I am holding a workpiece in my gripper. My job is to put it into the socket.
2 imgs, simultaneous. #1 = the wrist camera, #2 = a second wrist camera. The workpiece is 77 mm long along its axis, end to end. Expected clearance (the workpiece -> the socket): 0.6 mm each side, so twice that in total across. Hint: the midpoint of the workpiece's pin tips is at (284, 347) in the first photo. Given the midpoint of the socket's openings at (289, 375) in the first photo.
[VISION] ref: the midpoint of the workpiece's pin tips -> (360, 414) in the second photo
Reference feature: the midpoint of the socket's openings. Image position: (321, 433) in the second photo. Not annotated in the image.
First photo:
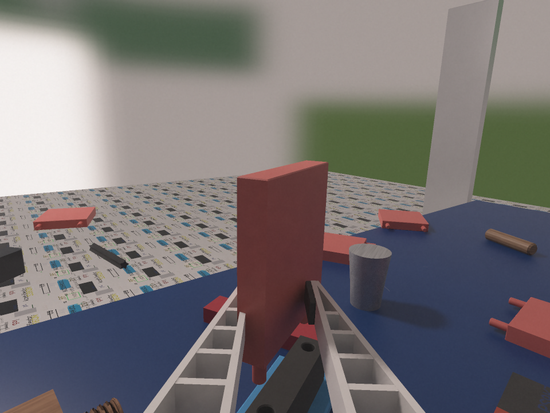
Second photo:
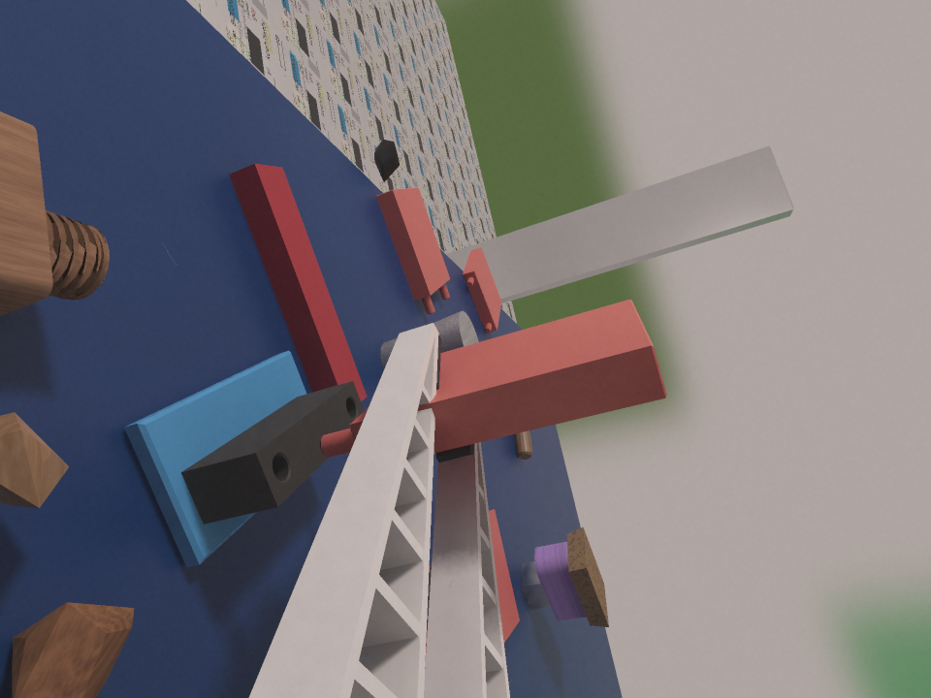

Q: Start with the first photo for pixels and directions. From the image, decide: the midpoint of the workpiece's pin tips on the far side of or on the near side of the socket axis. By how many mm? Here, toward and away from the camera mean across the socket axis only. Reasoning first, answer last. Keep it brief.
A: The first photo: tip at (284, 347), socket at (289, 375)
The second photo: tip at (360, 414), socket at (321, 433)
Let g be the gap along the axis, d the offset away from the first photo's camera, and s the offset to the right in the first photo
s ≈ -2.8 mm
In the first photo it looks 10.5 mm out along the axis: 0.77 g + 0.64 d + 0.01 s = 10.5
In the second photo it looks -2.3 mm across the axis (down is positive): -0.61 d + 0.8 s = -2.3
Solving: g = 13.6 mm, d = 0.1 mm
Final answer: 0.1 mm to the far side
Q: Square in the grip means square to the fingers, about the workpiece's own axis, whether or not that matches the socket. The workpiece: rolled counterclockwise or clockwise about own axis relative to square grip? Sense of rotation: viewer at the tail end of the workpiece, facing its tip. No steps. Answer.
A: clockwise
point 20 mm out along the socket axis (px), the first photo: (291, 334)
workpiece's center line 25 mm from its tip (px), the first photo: (286, 293)
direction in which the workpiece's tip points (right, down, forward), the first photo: [-0.03, 0.97, 0.24]
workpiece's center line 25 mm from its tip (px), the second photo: (445, 392)
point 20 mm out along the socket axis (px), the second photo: (385, 416)
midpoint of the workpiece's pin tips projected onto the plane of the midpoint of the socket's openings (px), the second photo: (316, 426)
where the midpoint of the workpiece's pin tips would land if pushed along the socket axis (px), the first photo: (283, 374)
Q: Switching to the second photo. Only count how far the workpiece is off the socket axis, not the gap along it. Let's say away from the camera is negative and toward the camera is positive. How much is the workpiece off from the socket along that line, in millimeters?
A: +1.6 mm
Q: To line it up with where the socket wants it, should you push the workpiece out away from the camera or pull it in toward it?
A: Push out
